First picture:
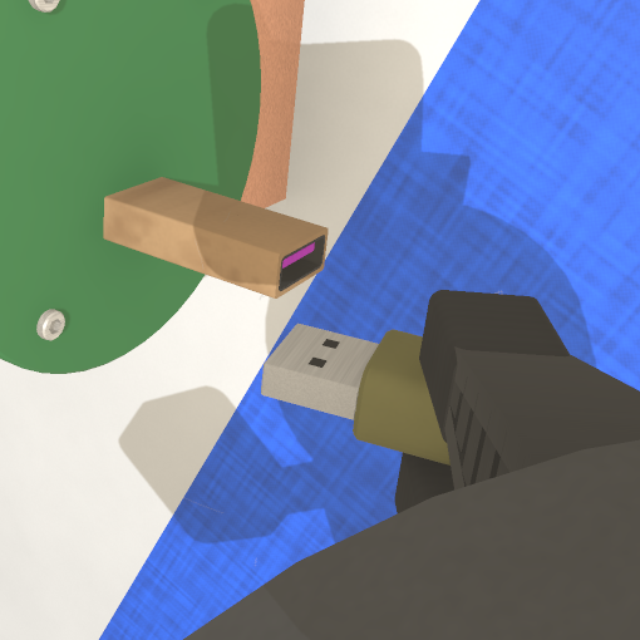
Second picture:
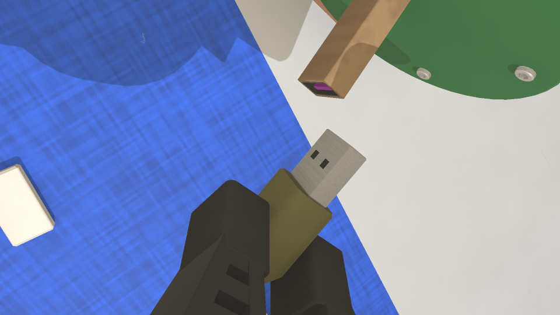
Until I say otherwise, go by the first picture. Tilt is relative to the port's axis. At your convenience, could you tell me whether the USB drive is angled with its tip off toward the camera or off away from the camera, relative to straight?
Toward
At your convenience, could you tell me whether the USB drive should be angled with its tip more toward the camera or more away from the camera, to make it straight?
Away
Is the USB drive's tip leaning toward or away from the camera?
It's leaning toward the camera.
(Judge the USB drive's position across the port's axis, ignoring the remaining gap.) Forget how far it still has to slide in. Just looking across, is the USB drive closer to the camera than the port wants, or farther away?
closer
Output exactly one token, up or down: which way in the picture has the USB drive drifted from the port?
down
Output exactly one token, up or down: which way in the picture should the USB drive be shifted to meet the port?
up
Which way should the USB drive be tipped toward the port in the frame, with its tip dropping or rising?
rising
